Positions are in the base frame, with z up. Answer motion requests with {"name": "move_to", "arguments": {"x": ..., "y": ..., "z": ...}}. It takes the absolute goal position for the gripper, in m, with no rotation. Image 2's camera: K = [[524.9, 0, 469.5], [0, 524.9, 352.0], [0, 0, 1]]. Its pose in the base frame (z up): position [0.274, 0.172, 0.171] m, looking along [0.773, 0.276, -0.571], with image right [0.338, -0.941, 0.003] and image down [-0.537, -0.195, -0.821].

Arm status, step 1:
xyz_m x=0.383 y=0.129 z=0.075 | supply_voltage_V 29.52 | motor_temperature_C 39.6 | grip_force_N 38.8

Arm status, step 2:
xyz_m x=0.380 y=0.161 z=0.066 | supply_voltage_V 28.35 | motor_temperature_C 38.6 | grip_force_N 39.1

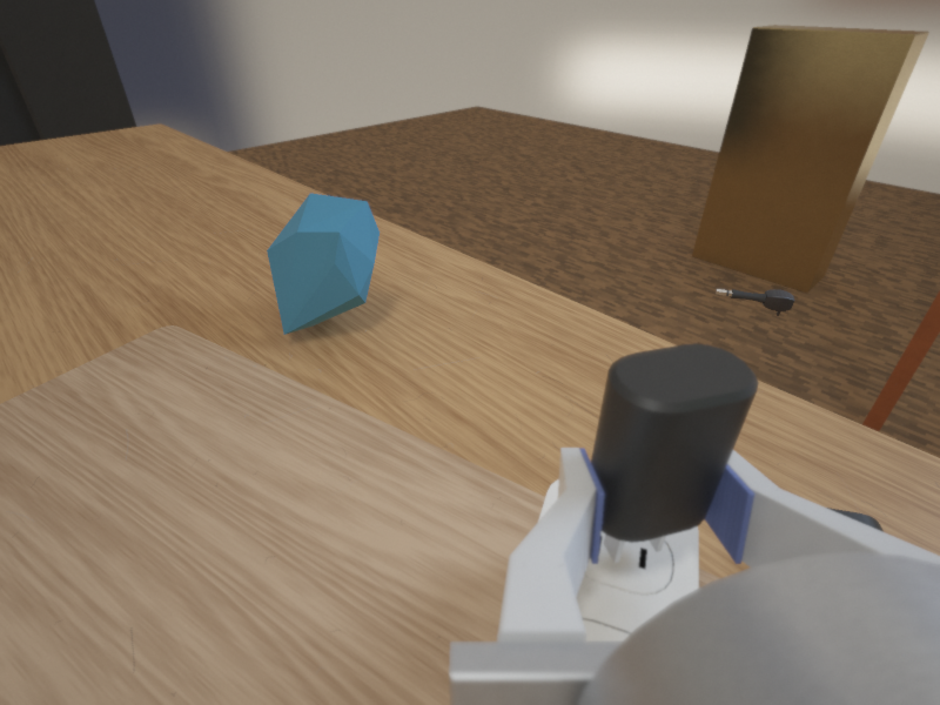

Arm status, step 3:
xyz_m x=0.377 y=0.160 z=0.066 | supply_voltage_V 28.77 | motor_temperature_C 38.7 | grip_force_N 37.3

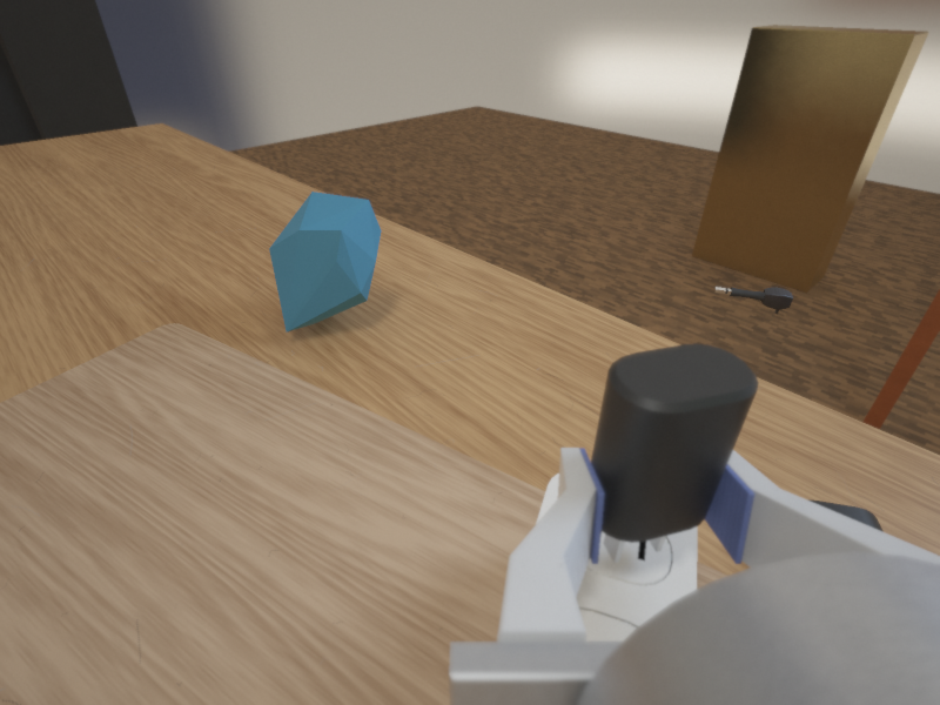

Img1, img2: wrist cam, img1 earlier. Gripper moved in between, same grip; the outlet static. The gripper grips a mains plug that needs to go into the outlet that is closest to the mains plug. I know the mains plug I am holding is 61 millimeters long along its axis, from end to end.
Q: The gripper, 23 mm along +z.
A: {"name": "move_to", "arguments": {"x": 0.377, "y": 0.160, "z": 0.089}}
